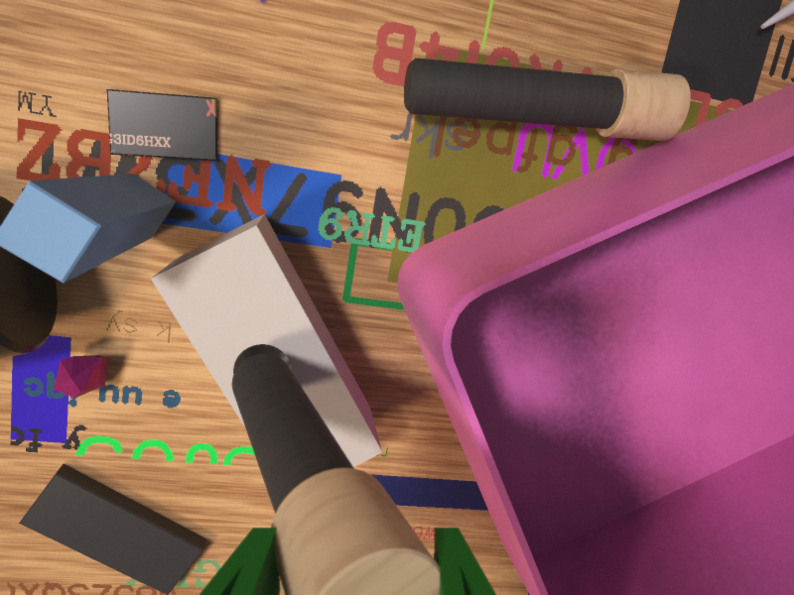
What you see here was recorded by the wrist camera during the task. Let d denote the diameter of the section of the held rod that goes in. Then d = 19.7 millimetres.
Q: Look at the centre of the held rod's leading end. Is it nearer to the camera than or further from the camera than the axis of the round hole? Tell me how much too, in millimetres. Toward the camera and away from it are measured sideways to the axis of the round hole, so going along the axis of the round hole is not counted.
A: 0.0 mm
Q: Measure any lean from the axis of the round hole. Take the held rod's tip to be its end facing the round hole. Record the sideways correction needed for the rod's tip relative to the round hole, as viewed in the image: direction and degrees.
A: Right, 14°
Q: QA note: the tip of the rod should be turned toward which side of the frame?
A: Right
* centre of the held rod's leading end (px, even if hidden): [261, 379]
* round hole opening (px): [262, 371]
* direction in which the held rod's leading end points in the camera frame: [-0.39, -0.23, 0.89]
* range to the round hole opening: 20.0 cm
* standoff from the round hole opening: 7.4 mm
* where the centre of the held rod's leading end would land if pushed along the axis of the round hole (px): [262, 371]
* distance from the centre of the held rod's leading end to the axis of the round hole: 0.0 mm
